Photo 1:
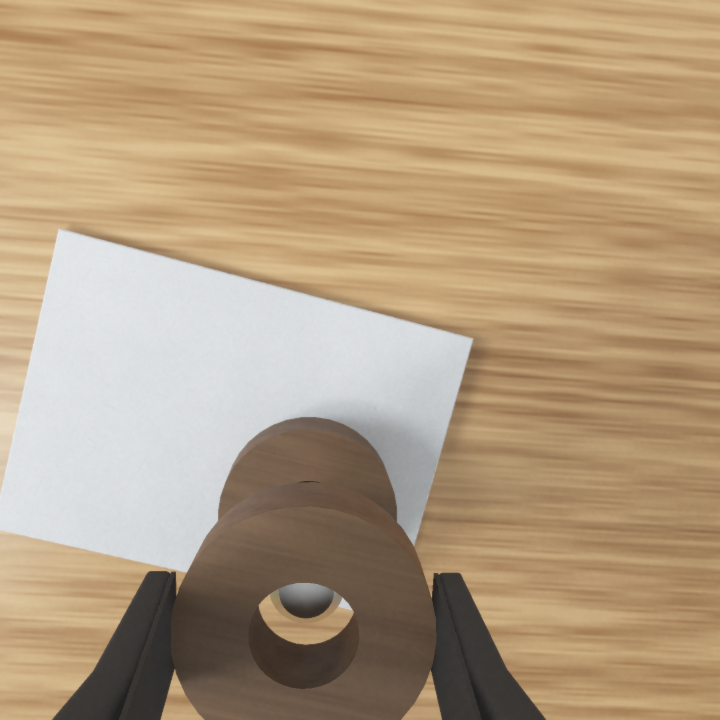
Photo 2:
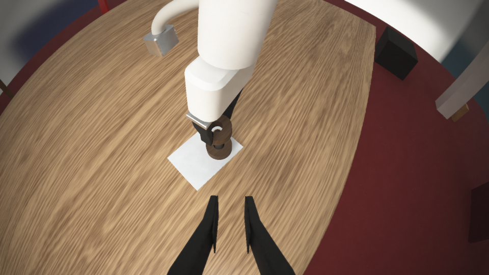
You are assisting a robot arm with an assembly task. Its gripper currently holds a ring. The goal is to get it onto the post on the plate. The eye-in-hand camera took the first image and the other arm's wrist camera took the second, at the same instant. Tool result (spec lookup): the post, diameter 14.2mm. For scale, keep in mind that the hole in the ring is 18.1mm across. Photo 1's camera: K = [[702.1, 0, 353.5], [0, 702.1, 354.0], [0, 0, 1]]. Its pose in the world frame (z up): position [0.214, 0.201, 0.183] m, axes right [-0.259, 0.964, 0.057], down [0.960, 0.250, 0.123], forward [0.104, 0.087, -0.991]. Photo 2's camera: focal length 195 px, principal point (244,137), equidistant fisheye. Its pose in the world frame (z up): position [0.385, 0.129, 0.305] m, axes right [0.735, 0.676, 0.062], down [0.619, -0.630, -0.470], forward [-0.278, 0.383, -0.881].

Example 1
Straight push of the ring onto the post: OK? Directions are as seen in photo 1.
Yes. It's lined up and straight, so slide it straight on.
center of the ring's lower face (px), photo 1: (307,597)
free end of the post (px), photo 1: (306,592)
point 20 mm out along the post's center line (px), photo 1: (305,650)
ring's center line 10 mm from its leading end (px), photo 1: (305,623)
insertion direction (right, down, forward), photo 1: [-0.06, -0.12, 0.99]
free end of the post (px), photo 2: (217,132)
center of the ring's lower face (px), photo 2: (217,131)
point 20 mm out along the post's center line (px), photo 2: (216,125)
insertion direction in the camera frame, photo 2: [-0.06, 0.47, 0.88]
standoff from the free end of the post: 1.9 mm
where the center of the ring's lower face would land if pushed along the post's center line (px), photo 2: (217,132)
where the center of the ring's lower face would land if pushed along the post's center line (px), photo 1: (307,592)
